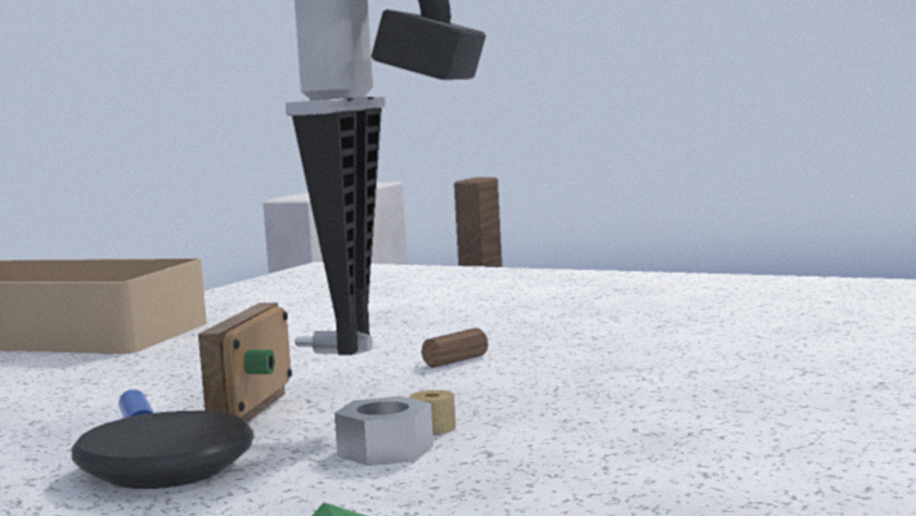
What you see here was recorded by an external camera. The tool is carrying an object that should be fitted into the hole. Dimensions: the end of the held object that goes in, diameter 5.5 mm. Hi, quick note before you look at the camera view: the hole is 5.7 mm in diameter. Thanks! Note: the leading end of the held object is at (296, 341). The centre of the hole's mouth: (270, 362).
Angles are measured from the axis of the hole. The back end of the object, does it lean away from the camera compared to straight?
No

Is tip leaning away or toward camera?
away

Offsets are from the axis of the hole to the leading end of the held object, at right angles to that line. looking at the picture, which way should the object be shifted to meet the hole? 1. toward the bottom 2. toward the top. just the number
1

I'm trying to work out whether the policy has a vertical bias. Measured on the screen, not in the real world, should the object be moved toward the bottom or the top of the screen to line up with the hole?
Bottom

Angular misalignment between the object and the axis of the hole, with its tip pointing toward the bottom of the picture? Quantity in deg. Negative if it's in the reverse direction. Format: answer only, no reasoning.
-1

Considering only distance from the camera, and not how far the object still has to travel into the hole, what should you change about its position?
Move it closer to the camera

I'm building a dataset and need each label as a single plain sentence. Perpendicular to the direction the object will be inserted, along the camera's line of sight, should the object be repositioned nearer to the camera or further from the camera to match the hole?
It should be repositioned nearer to the camera.
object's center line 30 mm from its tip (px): (352, 343)
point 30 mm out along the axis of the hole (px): (328, 362)
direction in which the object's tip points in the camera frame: [-0.92, 0.00, 0.39]
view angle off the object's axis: 65°
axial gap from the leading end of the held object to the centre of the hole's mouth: 12.1 mm
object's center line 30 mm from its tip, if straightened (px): (353, 341)
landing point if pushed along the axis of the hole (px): (273, 342)
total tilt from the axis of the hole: 5°
